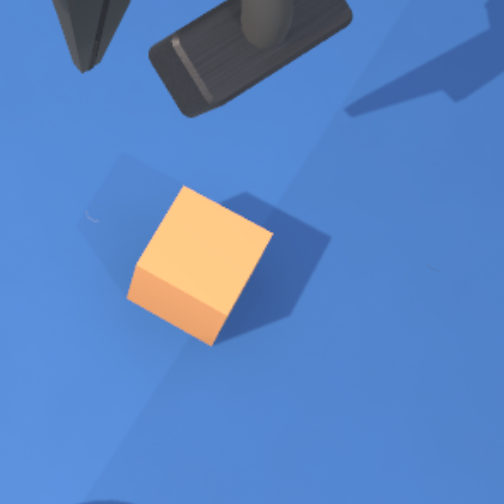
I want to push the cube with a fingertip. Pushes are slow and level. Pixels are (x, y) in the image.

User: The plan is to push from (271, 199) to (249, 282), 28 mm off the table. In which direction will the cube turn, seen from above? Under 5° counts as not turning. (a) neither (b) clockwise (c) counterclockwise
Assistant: b
